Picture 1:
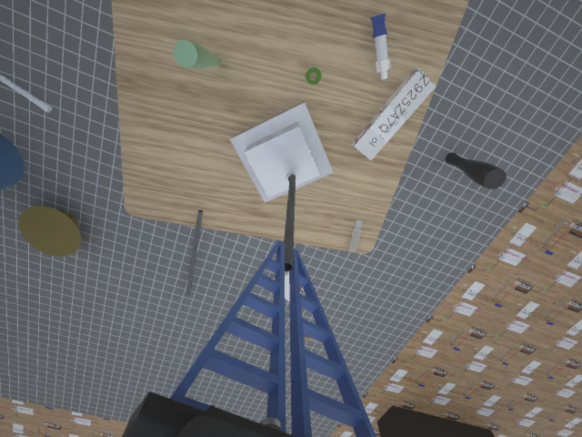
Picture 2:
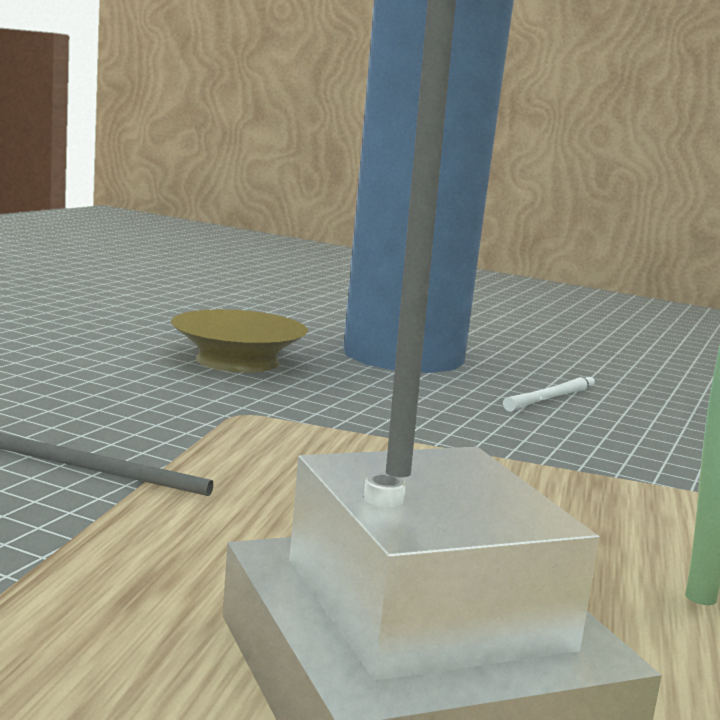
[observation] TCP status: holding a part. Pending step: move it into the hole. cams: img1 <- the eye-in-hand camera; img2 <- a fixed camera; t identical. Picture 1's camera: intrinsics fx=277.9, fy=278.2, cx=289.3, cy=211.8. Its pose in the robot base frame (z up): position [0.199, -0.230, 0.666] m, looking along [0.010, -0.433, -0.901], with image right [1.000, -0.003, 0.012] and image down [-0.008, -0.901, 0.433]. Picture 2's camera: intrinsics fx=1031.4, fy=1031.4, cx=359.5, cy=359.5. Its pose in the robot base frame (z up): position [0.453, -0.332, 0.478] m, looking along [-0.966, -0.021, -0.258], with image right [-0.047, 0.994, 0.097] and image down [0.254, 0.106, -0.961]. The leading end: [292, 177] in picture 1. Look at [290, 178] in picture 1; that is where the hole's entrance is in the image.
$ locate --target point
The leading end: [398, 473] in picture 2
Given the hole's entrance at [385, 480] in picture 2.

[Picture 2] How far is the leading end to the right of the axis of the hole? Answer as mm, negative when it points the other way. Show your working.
Leading end at [398, 473], hole at [385, 480]
Gap along the axis ≈ 3.1 mm
Pushed straight in, it lands at [396, 484]
Its miss has a component of 11.6 px right
Scale that way ≈ 3.88 px/mm
Offset = 11.6 / 3.88 = 3.0 mm
So: 3.0

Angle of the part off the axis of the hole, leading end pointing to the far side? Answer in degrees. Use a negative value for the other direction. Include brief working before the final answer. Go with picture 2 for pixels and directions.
If it were straight, the part would be seen about 69° from end-on
It's seen about 72° from end-on
Its back end leans 72 - 69 = 3° to the far side, so its leading end points to the near side
So: -3

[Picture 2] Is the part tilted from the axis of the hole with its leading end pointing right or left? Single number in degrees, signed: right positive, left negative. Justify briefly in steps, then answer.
Leading end at [398, 473]
50 mm back along its center line: [416, 279]
If it were straight, that would be at [420, 281]
The difference has a component of 4.1 px left
At about 4.09 px/mm, that's 4.1 / 4.09 = 1.0 mm
Its back end leans asin(1.0 / 50) = 1° that way, so its leading end points right
So: 1

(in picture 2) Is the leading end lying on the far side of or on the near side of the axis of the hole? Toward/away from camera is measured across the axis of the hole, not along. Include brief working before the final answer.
Picture 2: leading end at [398, 473], hole at [385, 480]
Picture 1: leading end at [292, 177], hole at [290, 178]
Let g be the gap along the axis, d the offset away from picture 2's camera, and s the offset to the right in picture 2
s ≈ 3.0 mm
In picture 2 it looks 2.2 mm out along the axis: 0.93 g + 0.36 d = 2.2
In picture 1 it looks 2.1 mm across the axis (right is positive): -1.0 d + 0.07 s = 2.1
Solving: g = 3.1 mm, d = -1.9 mm
So: near side
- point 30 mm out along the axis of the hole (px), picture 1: [291, 188]
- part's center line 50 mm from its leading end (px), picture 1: [291, 195]
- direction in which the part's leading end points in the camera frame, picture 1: [0.03, -0.45, 0.89]
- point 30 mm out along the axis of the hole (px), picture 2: [398, 369]
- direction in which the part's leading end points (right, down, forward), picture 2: [-0.08, 0.97, 0.22]
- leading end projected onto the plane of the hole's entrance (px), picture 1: [292, 176]

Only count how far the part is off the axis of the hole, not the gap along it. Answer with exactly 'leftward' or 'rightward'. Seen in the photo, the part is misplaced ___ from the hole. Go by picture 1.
rightward
